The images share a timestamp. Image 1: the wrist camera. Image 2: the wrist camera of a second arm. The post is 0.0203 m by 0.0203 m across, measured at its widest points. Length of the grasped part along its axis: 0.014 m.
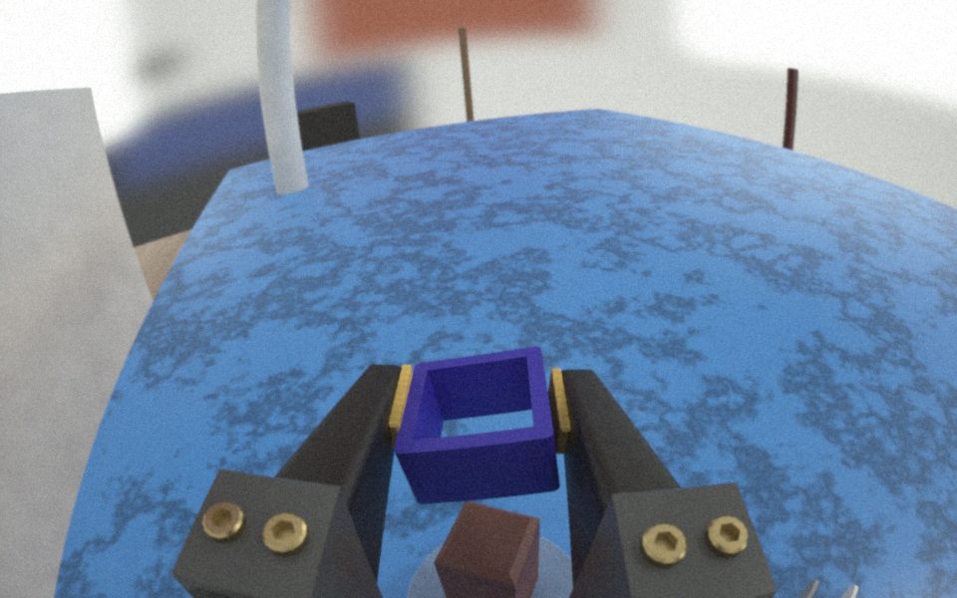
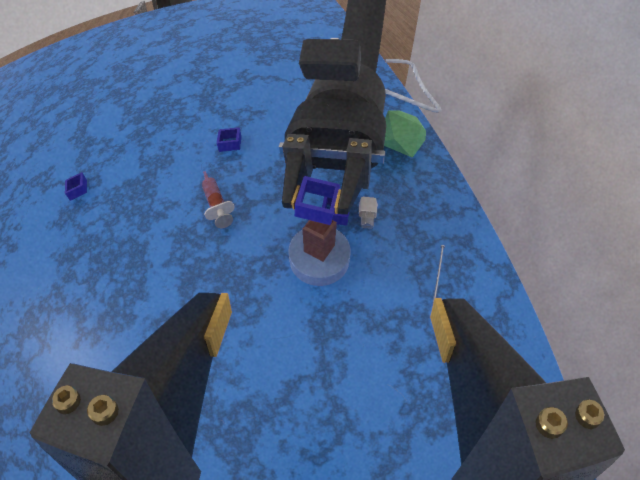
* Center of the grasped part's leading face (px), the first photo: [488, 448]
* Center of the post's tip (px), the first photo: [487, 536]
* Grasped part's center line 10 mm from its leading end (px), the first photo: [478, 413]
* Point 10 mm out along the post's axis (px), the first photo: [484, 514]
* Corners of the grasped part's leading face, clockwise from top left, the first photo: [431, 413], [548, 398], [560, 491], [415, 505]
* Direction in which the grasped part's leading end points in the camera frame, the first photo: [0.19, 0.88, 0.44]
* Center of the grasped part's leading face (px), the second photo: [316, 206]
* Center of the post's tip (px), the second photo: [319, 223]
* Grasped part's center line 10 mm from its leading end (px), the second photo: [317, 198]
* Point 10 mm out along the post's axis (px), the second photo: [319, 216]
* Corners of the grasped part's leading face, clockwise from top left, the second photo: [302, 188], [337, 196], [330, 225], [293, 216]
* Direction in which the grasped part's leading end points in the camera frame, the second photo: [-0.13, 0.49, 0.86]
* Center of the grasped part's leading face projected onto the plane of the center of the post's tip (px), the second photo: [316, 227]
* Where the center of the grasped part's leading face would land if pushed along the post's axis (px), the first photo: [495, 521]
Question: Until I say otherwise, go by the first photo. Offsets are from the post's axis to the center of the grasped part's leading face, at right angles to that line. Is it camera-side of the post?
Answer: No.
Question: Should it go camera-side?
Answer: Yes.
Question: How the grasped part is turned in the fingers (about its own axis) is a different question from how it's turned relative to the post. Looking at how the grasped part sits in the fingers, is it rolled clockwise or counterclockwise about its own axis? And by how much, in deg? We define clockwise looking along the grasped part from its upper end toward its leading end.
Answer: Clockwise, 0.4°
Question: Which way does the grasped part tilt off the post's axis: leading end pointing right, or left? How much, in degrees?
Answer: Right, 6.1°
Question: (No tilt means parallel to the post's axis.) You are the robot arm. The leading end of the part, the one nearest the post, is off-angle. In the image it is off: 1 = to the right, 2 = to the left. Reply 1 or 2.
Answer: 1
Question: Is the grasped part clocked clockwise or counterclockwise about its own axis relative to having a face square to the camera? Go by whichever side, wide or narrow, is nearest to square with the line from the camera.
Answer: Clockwise
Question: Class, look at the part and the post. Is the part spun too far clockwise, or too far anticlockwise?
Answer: anticlockwise
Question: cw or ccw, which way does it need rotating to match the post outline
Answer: cw
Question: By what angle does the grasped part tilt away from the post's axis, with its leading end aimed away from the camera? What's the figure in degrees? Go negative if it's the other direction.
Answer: -2.8
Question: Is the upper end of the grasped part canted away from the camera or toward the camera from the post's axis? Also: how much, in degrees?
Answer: Away, 2.8°
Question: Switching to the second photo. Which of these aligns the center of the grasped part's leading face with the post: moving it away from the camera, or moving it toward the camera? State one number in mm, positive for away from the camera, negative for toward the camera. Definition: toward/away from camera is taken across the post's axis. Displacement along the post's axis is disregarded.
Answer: 4.1
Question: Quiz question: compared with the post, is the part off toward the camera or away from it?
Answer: Toward it
